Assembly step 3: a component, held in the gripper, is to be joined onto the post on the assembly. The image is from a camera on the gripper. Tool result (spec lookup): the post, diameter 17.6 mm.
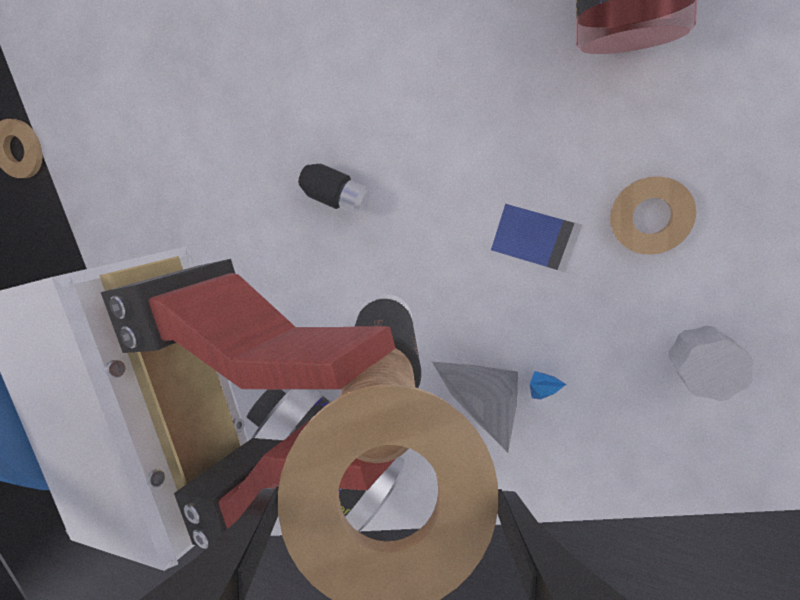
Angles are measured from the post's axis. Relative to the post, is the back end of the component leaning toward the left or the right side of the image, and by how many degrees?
Toward the right side, 3 degrees
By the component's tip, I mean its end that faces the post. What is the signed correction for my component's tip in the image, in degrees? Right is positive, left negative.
3°
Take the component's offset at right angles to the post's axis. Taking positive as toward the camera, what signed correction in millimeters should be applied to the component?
+7.6 mm
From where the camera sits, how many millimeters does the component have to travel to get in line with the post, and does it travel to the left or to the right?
3.0 mm, to the left
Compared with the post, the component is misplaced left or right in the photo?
Right
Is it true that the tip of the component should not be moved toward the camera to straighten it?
No
